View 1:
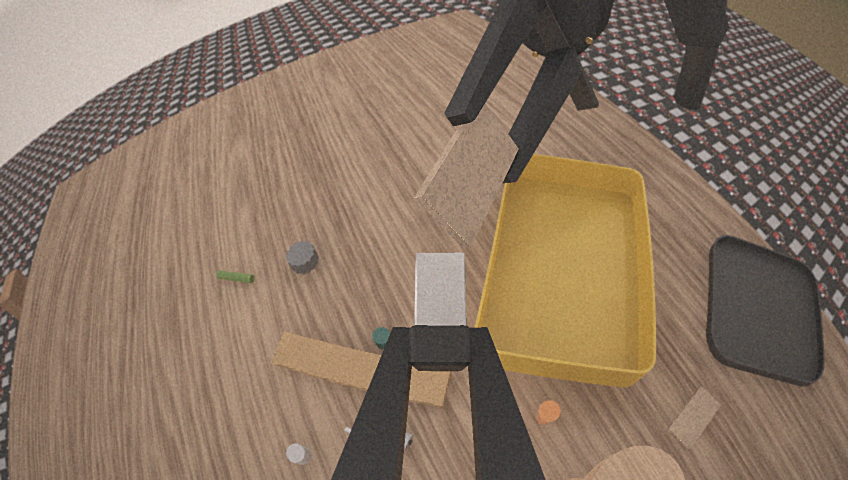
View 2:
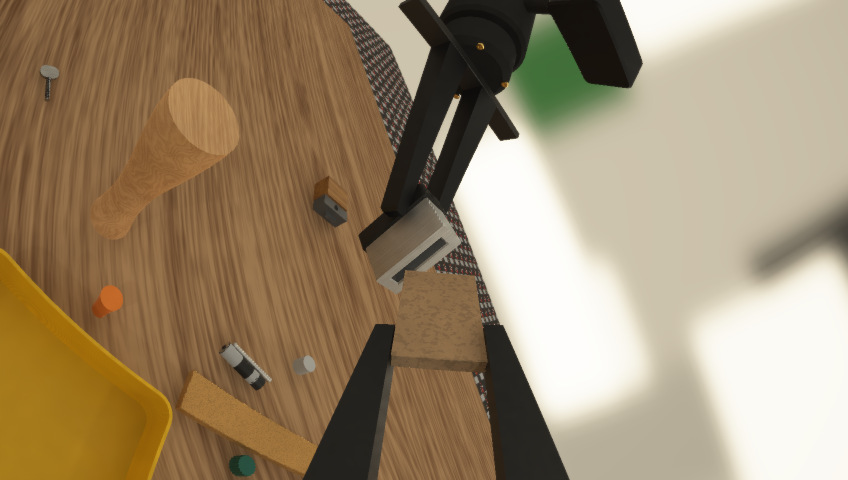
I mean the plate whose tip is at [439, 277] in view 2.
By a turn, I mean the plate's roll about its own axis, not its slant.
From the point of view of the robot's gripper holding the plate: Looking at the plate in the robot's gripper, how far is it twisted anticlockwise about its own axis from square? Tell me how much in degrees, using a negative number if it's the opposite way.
-5
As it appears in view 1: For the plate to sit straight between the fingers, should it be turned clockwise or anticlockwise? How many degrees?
5° clockwise
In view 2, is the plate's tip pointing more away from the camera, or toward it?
away
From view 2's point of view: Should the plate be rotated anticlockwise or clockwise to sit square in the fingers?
anticlockwise
